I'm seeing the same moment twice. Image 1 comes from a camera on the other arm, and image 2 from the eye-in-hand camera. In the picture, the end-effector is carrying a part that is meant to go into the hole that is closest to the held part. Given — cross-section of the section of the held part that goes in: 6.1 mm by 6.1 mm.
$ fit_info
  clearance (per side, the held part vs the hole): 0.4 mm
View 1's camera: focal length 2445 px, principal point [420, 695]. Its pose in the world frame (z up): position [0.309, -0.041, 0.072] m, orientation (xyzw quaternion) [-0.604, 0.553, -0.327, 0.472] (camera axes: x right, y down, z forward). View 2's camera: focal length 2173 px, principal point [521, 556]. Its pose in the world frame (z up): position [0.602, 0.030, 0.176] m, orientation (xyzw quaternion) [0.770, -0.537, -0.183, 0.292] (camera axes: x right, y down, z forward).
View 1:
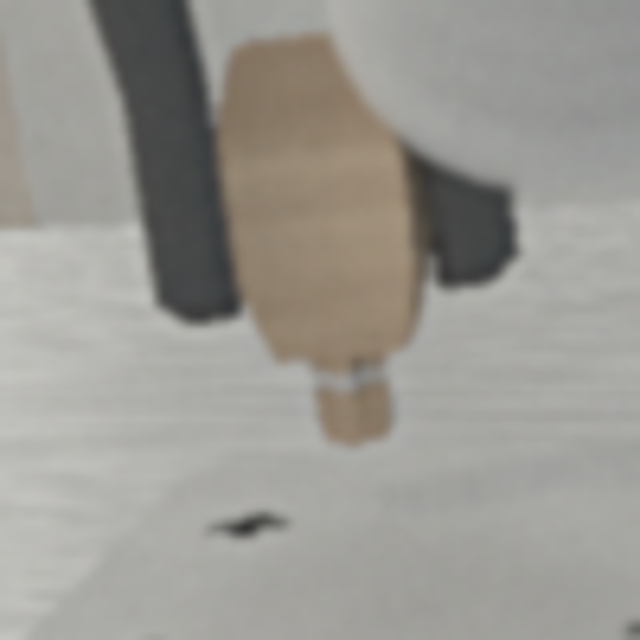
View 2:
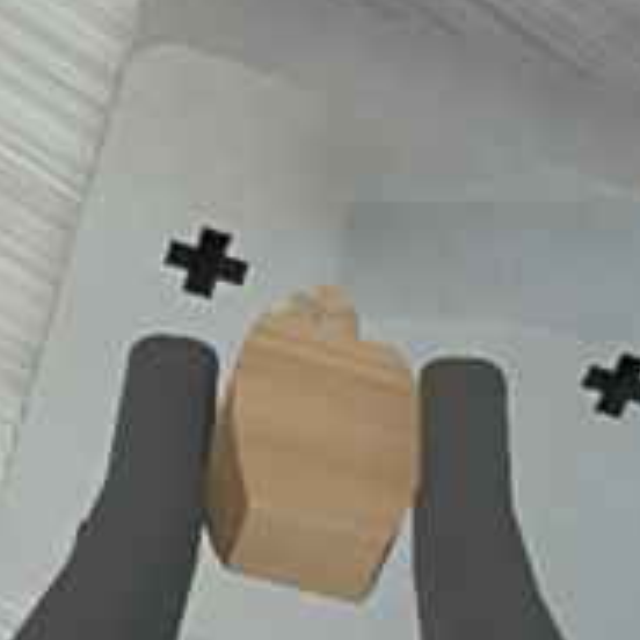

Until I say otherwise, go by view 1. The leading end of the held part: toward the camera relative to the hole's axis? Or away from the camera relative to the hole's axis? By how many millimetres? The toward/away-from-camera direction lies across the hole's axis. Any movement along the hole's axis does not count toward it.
0.3 mm away

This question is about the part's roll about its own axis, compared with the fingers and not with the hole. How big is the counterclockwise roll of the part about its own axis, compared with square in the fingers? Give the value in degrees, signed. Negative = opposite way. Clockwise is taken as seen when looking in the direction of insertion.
-14.4

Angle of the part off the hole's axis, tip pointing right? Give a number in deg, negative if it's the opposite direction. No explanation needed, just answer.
-0.1

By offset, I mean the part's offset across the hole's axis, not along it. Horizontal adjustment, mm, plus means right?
-10.2 mm

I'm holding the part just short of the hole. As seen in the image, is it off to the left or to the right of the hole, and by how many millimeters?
To the right, 10.2 mm
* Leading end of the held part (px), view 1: [359, 439]
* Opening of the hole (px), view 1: [249, 525]
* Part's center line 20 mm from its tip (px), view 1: [326, 198]
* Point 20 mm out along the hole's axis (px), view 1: [211, 289]
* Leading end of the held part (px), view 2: [323, 306]
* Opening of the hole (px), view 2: [206, 263]
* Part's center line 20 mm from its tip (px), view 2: [313, 450]
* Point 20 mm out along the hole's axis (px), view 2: [186, 401]
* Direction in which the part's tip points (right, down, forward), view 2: [-0.03, -0.64, 0.77]
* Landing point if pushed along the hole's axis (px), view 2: [325, 269]
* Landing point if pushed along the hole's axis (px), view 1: [369, 507]
